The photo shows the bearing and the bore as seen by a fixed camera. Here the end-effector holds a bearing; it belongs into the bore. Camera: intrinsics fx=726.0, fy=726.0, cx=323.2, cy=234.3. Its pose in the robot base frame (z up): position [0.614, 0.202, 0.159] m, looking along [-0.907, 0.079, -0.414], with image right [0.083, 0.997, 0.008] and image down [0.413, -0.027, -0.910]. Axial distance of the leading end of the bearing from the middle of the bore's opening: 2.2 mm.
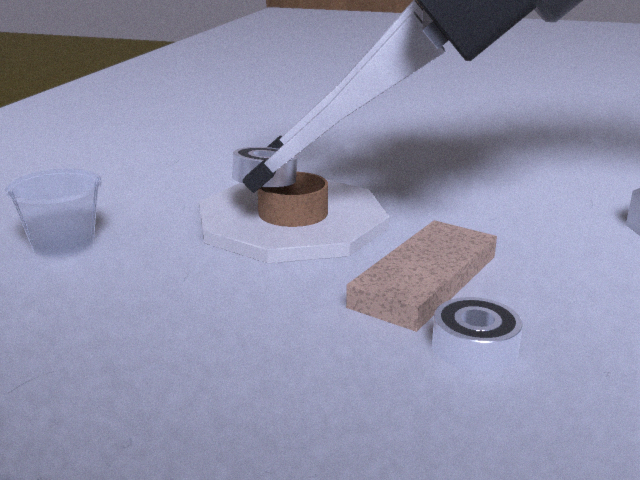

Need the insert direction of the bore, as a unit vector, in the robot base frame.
[0.00, 0.00, -1.00]
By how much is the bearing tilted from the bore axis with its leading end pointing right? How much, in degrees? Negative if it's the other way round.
-5
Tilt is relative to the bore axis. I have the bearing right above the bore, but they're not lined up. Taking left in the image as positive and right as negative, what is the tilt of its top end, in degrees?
-5°
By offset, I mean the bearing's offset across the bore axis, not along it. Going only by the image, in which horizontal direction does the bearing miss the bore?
Leftward
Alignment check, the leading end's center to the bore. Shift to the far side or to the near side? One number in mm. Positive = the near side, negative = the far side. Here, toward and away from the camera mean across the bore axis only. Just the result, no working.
2.2
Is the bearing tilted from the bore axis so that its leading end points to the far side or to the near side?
Near side
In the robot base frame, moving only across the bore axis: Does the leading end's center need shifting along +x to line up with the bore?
Yes
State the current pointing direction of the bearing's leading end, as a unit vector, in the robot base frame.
[0.09, -0.08, -0.99]
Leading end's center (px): (264, 178)
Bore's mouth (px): (292, 183)
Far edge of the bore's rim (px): (292, 172)
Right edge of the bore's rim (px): (324, 182)
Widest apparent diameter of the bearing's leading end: 64 px
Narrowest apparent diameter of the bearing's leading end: 16 px
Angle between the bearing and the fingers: 44 degrees
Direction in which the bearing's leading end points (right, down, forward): [-0.08, 0.94, 0.32]
